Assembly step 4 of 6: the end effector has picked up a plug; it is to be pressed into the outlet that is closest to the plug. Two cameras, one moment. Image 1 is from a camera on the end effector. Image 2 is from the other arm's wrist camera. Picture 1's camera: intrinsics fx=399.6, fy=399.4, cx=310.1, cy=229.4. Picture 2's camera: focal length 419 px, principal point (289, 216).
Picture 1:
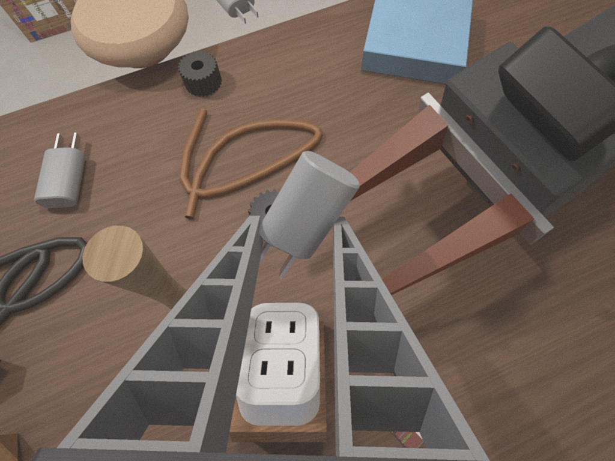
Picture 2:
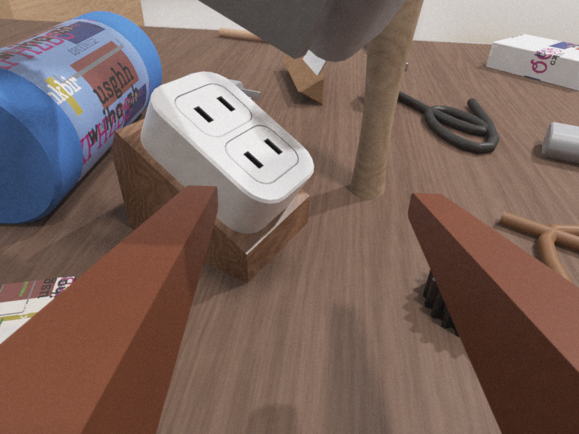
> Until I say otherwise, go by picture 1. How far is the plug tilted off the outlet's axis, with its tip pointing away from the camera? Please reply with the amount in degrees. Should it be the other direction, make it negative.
-3

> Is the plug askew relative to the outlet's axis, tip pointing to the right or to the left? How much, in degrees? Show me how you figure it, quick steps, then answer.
Tip at (268, 268)
50 mm back along its center line: (323, 182)
If it were straight, that would be at (258, 175)
The difference has a component of 64.9 px to the right
At about 2.5 px/mm, that's 64.9 / 2.5 = 26.0 mm
Its rear end leans asin(26.0 / 50) = 31° that way, so its tip points to the left
So: left, 31 degrees

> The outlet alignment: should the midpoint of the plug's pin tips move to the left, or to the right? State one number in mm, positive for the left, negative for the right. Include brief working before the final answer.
Tip at (268, 268), outlet at (280, 327)
Gap along the axis ≈ 42.3 mm
Pushed straight in, it lands at (274, 327)
Its miss has a component of 5.9 px to the left
Scale that way ≈ 1.9 px/mm
Offset = 5.9 / 1.9 = 3.1 mm
So: -3.1

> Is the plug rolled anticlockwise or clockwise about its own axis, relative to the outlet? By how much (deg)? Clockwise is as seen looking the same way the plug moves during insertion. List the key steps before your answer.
Across its tip, its midline runs from (254, 262) to (282, 275)
Matched to the outlet, that would run from (254, 263) to (282, 274)
So it's rolled about 2° clockwise
So: clockwise, 2 degrees
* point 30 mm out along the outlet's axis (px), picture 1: (276, 287)
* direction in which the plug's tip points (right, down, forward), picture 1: [-0.50, 0.75, 0.43]
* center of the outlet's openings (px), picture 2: (263, 153)
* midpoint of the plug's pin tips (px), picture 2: (326, 54)
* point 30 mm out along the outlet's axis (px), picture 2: (301, 89)
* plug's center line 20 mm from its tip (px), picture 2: (349, 13)
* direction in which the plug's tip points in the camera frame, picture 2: [-0.21, 0.14, 0.97]
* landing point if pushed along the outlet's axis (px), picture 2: (268, 149)

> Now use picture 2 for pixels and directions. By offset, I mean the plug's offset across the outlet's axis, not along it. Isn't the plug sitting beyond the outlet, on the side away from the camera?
Yes
